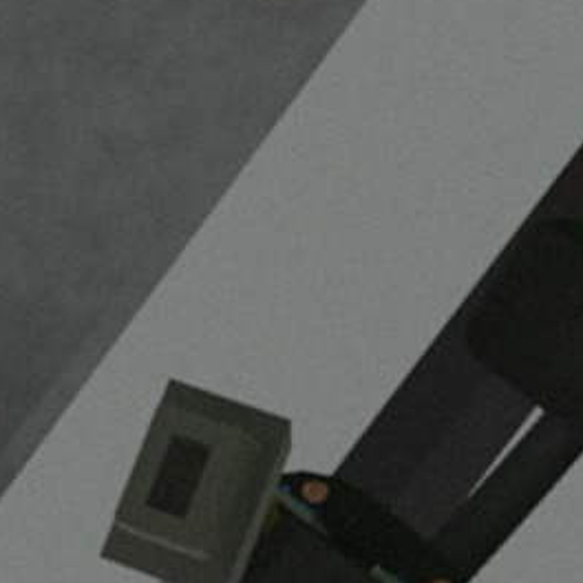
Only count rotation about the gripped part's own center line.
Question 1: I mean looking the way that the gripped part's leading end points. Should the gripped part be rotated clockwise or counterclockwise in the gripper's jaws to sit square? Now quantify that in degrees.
18.3° counterclockwise
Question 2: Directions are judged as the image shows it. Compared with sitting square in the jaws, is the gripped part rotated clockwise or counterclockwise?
counterclockwise
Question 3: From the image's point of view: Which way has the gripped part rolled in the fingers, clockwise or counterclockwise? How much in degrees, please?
18.3° counterclockwise
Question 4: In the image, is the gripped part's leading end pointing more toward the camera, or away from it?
toward
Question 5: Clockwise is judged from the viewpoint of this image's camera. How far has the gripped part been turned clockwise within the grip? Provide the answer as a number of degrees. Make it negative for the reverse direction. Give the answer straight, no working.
-18.3
